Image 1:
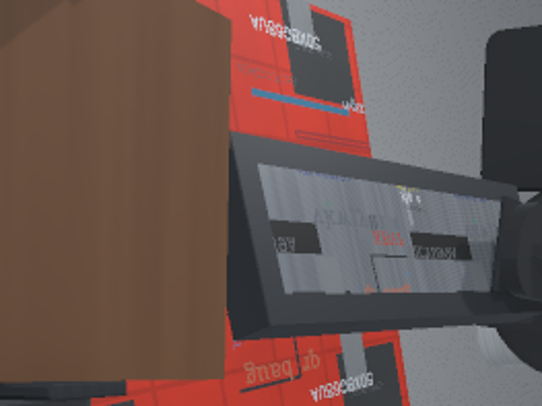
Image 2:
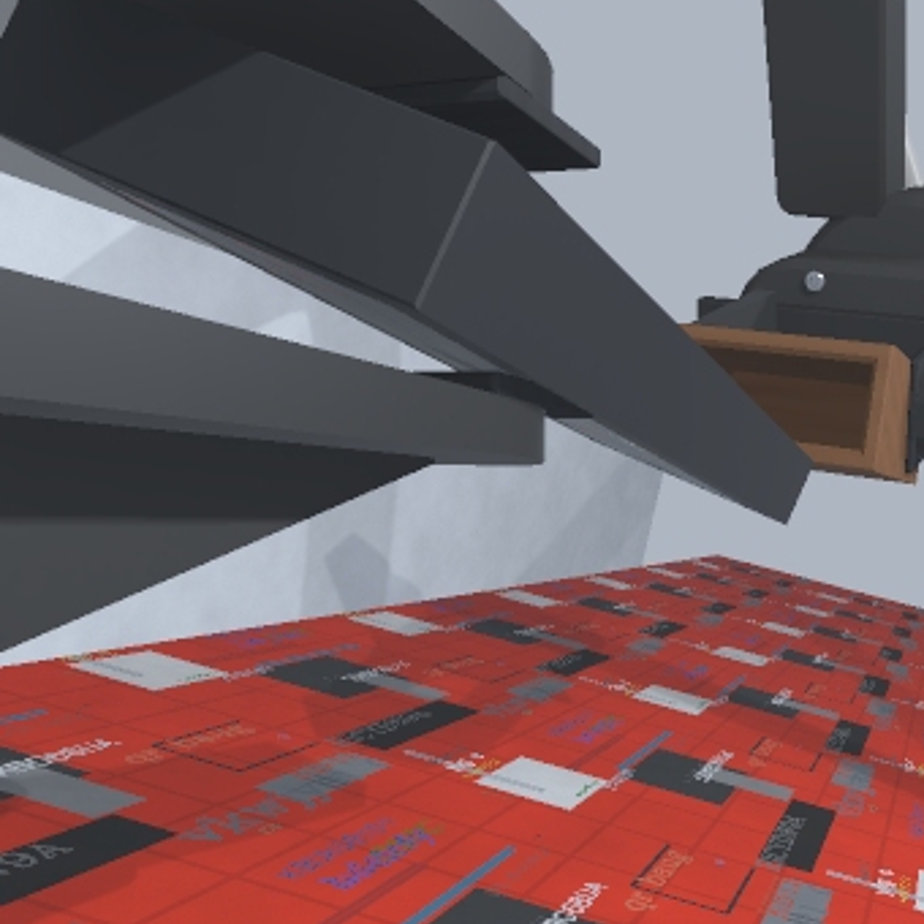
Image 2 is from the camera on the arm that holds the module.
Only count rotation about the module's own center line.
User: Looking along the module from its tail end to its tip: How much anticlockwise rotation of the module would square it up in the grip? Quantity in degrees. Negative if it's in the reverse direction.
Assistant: 21

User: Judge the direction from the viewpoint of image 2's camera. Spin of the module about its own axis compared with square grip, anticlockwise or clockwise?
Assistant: Clockwise

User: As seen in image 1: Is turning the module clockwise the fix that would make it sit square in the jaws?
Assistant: Yes

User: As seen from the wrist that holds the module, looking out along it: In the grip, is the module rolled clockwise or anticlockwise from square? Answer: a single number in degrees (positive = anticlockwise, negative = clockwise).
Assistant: -21
